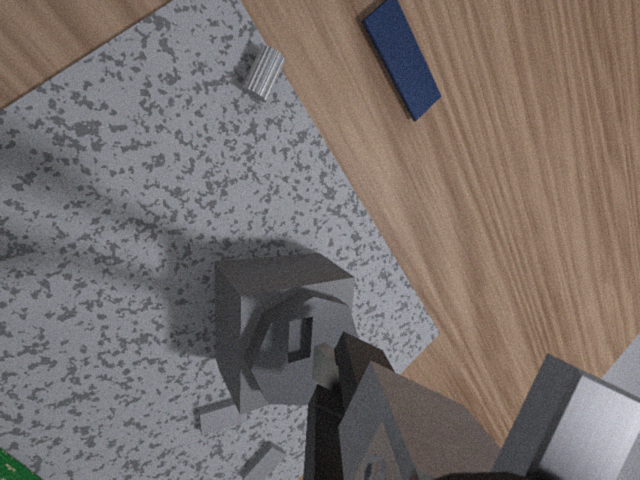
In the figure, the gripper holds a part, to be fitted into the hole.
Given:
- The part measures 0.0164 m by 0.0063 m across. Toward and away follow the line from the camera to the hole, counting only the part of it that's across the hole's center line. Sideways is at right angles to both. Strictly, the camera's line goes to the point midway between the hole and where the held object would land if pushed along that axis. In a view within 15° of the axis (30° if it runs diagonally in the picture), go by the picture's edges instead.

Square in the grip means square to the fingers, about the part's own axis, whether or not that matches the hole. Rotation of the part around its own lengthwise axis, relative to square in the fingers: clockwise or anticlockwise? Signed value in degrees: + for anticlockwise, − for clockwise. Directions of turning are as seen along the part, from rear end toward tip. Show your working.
Across its tip, its midline runs from (316, 374) to (319, 343)
Square in the fingers, that would run from (311, 376) to (324, 343)
So it's rolled about 25° anticlockwise
Answer: 25
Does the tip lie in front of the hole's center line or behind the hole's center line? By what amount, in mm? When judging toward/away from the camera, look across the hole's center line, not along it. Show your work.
Tip at (317, 359), hole at (300, 339)
Gap along the axis ≈ 14.4 mm
Pushed straight in, it lands at (303, 344)
Its miss has a component of 5.0 px away from the viewer
Scale that way ≈ 1.51 px/mm
Offset = 5.0 / 1.51 = 3.3 mm
Answer: Behind, 3.3 mm
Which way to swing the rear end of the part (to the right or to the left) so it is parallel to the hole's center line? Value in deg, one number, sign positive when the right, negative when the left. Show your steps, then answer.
Tip at (317, 359)
10 mm back along its center line: (332, 370)
If it were straight, that would be at (329, 371)
The difference has a component of 3.0 px to the right
At about 2.32 px/mm, that's 3.0 / 2.32 = 1.3 mm
Its rear end leans asin(1.3 / 10) = 7° that way, so its tip points to the left
Answer: -7
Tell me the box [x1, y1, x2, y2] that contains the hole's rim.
[287, 316, 313, 363]
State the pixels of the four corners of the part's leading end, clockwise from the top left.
(313, 346), (324, 341), (321, 372), (311, 377)
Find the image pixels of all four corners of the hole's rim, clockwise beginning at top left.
(289, 321), (313, 316), (310, 357), (287, 363)
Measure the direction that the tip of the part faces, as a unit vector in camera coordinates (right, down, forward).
[-0.65, -0.23, 0.73]
